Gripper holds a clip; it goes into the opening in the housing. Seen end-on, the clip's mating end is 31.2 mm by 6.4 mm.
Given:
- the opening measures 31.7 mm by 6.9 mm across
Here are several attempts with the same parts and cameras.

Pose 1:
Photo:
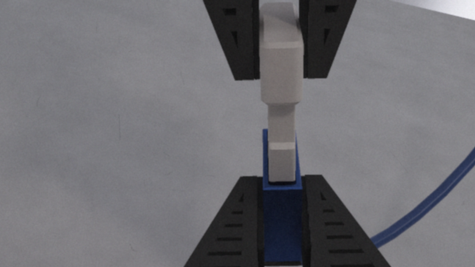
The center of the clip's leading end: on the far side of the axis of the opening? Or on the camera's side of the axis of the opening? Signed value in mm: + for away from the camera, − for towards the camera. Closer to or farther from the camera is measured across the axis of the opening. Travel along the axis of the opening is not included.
0.0
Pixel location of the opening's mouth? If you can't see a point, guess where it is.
(280, 155)
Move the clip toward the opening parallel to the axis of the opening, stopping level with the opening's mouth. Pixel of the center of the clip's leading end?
(280, 155)

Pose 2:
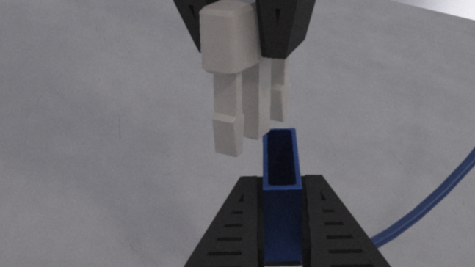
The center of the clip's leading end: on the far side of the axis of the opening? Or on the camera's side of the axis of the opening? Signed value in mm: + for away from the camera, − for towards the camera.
1.5
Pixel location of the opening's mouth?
(280, 155)
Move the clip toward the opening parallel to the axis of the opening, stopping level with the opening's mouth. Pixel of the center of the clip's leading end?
(254, 153)

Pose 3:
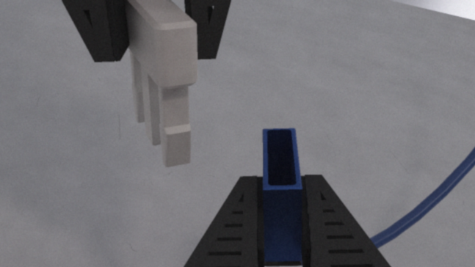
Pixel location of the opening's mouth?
(280, 155)
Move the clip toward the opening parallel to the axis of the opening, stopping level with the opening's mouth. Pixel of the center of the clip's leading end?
(164, 162)

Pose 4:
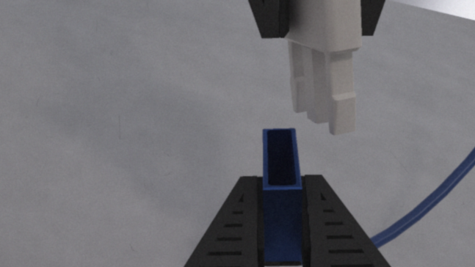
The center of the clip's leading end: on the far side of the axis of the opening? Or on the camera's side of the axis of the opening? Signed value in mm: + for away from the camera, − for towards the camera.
13.8
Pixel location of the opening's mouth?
(280, 155)
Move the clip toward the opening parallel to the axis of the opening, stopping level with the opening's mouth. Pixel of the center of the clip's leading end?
(322, 132)
